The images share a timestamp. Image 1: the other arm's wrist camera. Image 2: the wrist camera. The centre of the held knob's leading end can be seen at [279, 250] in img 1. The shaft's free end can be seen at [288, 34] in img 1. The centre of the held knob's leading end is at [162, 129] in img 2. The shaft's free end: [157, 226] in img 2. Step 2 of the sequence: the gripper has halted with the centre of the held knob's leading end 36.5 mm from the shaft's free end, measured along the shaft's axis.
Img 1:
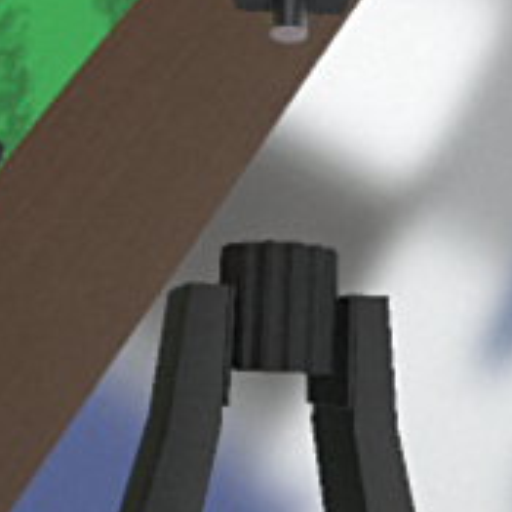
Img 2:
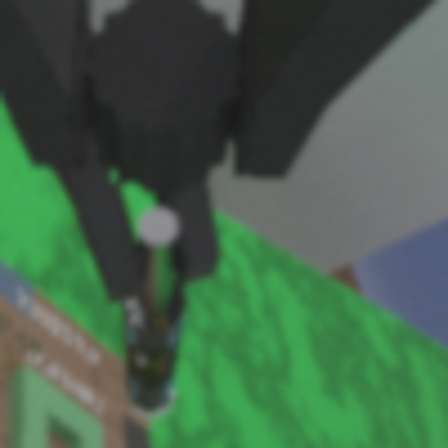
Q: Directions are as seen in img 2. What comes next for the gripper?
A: It's lined up and straight, so push it straight on.

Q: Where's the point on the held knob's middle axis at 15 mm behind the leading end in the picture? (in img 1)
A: [275, 348]

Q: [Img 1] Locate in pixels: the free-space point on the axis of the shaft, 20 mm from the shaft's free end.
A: [283, 147]

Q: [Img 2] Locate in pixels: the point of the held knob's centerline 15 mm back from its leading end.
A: [164, 74]

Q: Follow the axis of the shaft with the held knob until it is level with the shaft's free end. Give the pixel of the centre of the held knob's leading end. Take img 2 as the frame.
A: [157, 226]

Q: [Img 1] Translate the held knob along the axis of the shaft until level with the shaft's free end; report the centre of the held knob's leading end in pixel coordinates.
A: [288, 34]
